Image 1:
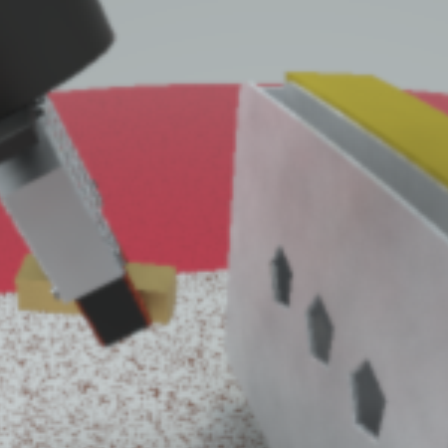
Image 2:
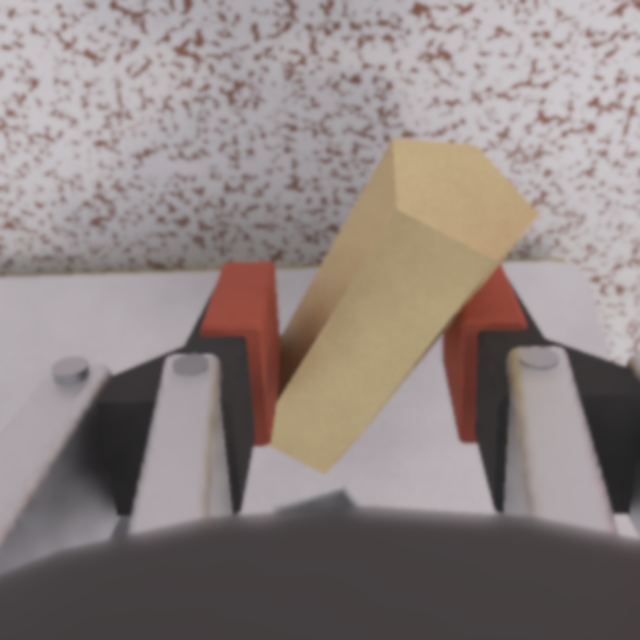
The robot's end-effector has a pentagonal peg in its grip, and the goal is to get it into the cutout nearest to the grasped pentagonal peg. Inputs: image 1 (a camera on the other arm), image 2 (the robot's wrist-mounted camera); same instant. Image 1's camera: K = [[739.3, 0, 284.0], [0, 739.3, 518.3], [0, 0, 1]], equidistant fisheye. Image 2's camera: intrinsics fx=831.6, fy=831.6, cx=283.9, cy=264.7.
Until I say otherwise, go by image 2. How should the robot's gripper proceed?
Tilt the pentagonal peg's tail end 23° left and 5° farther from the camera, pivoting on its tip. Move the pentagonal peg 3 mm closer to the camera. Then guide it straight in.
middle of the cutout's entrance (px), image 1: [280, 278]
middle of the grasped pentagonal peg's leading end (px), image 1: [172, 297]
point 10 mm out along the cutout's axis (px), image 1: [255, 280]
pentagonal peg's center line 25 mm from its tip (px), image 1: [105, 290]
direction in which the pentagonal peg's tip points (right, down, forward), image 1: [0.99, 0.14, 0.03]
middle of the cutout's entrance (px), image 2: [323, 540]
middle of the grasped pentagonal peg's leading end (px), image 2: [307, 415]
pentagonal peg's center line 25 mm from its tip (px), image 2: [362, 334]
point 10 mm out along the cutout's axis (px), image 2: [321, 518]
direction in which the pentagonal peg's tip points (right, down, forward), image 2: [-0.32, 0.63, 0.71]
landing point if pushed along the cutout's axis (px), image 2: [320, 527]
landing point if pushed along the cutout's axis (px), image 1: [280, 286]
